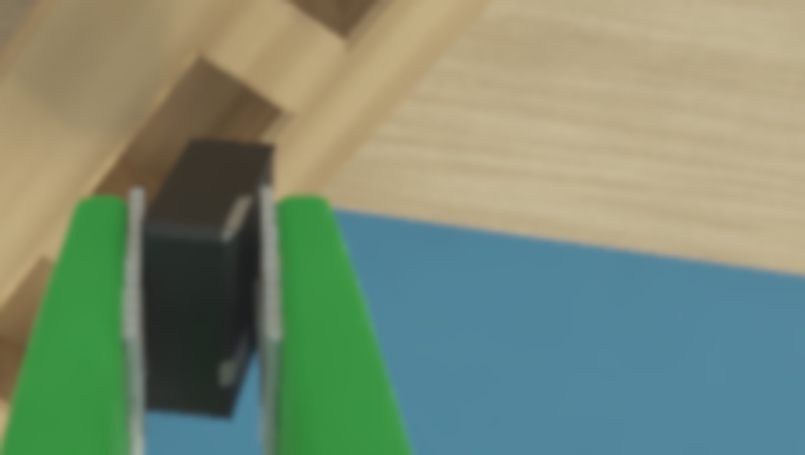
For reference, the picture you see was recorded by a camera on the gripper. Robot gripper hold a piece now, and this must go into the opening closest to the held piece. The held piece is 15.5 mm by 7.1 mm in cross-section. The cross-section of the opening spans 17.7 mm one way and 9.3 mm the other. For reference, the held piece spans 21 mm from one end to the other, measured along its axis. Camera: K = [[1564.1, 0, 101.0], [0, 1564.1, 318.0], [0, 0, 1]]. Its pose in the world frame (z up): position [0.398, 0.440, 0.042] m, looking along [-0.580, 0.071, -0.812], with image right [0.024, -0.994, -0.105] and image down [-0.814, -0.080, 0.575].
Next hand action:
Tilt the piece's tail end 8.2 degrees right and 10.1 degrees away from the camera, pivoting on its leading end. Roll it 35.6 degrees clockwise, as seen from its tail end. Move the piece 4.7 mm left. Then guide it straight in.

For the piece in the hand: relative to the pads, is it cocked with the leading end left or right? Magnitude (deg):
Right, 10.4 degrees

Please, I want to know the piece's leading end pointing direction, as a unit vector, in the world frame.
[-0.18, -0.14, -0.97]

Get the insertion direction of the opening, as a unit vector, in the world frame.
[0.00, 0.00, -1.00]
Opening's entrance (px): (184, 157)
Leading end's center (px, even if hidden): (231, 224)
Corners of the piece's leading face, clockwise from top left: (201, 144), (267, 148), (261, 302), (198, 296)
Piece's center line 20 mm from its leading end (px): (187, 320)
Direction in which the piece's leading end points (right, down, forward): [0.24, -0.41, 0.88]
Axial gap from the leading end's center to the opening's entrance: 10.5 mm
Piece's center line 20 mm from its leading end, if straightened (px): (222, 366)
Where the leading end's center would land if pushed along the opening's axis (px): (236, 163)
